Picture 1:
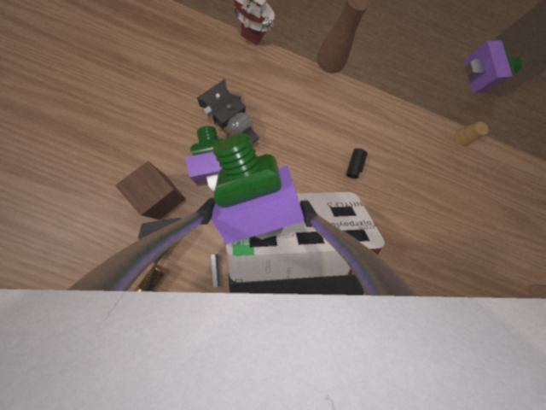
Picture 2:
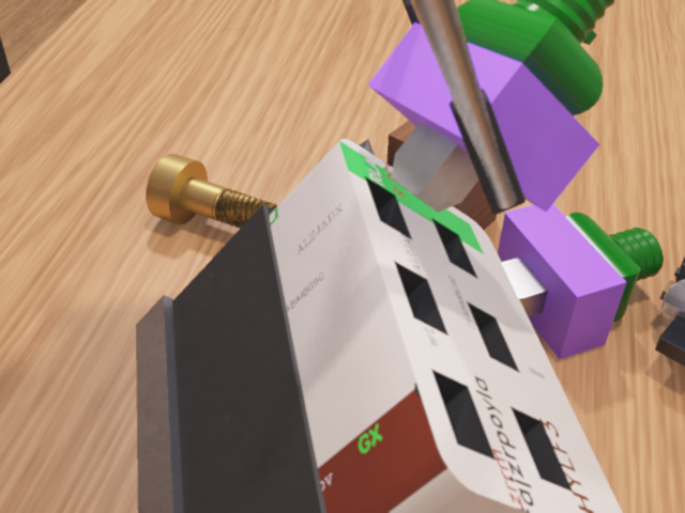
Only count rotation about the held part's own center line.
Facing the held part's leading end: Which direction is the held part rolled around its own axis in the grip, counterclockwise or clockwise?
clockwise
